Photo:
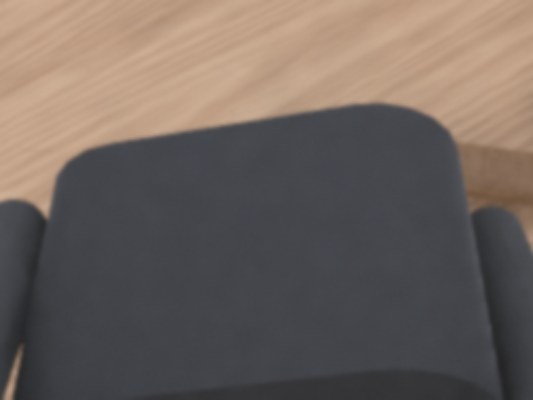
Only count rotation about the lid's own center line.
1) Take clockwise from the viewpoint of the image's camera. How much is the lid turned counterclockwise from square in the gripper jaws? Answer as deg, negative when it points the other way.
15
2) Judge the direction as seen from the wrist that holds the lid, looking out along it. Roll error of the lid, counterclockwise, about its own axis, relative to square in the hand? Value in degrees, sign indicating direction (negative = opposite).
15
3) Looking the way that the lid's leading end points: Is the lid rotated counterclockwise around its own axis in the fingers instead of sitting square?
yes
